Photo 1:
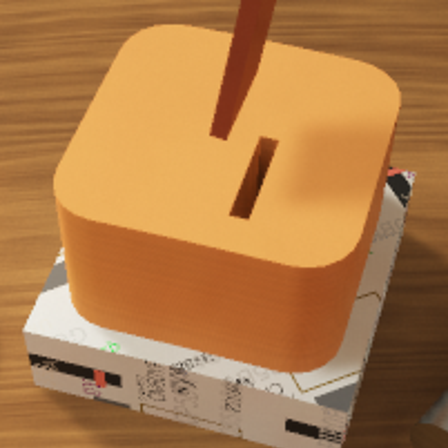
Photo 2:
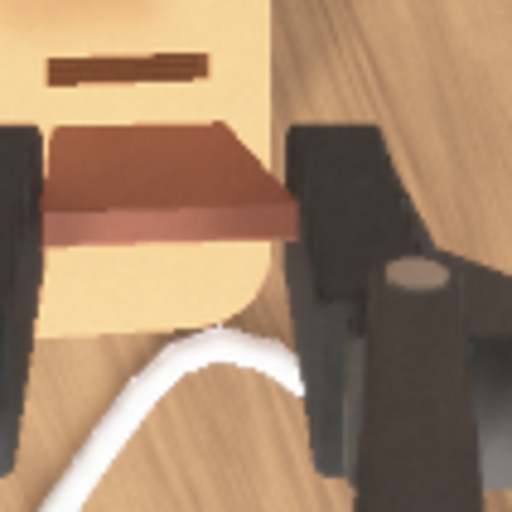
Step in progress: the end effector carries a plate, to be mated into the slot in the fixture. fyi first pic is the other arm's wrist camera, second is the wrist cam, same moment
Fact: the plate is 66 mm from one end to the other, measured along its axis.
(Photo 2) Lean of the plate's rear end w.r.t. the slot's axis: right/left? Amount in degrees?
left, 5 degrees
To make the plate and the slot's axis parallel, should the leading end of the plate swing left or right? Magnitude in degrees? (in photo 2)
left, 5 degrees
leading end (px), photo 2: (138, 136)
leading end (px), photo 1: (234, 103)
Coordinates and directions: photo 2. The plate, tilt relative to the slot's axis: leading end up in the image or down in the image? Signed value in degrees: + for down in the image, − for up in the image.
8
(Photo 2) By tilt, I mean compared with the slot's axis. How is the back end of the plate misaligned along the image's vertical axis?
Tilted up
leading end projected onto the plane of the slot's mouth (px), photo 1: (232, 167)
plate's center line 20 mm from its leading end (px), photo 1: (255, 19)
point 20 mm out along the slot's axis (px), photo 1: (258, 102)
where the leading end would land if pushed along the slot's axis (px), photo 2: (122, 104)
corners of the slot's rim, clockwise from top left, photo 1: (260, 136), (279, 140), (248, 220), (228, 215)
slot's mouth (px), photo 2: (129, 69)
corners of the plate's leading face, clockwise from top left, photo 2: (50, 126), (224, 121), (224, 146), (51, 151)
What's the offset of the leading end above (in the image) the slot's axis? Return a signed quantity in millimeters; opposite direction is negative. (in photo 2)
-4.8
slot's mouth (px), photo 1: (254, 176)
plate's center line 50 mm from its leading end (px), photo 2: (159, 196)
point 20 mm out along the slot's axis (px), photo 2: (147, 103)
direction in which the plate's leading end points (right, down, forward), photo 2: [-0.06, 0.01, 1.00]
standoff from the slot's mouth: 17.6 mm
